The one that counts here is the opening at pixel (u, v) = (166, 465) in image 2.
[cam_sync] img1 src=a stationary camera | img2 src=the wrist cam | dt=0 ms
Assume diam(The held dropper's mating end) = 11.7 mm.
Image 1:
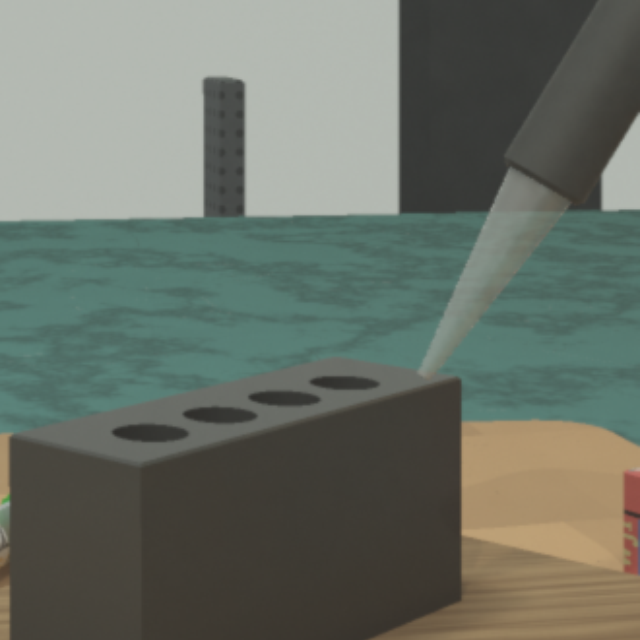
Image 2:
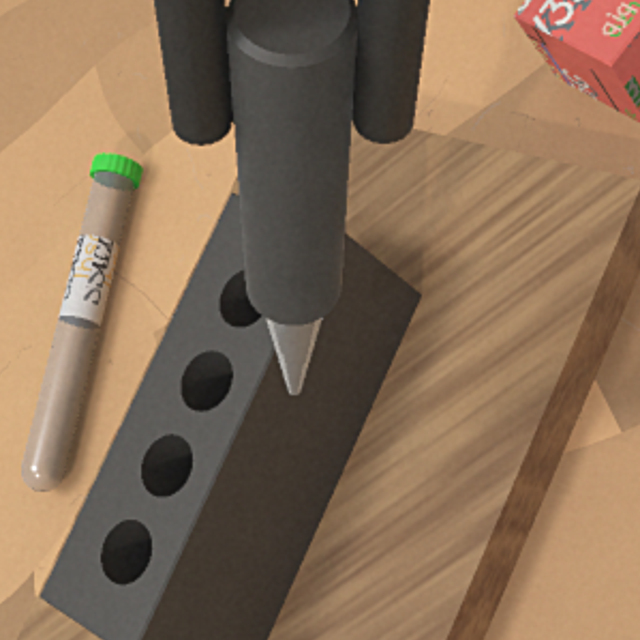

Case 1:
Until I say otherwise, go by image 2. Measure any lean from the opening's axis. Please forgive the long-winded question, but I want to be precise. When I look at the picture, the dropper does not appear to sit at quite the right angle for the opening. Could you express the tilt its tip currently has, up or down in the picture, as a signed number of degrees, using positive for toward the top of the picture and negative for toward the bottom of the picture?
-19°

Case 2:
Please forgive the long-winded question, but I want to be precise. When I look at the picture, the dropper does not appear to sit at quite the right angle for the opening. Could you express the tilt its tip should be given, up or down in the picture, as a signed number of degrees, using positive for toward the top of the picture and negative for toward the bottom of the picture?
+19°

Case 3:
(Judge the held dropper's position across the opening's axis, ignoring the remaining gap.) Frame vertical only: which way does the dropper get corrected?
Toward the bottom

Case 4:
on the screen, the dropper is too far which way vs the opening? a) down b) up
b

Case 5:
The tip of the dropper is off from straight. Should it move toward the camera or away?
toward

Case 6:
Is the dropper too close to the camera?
Yes.
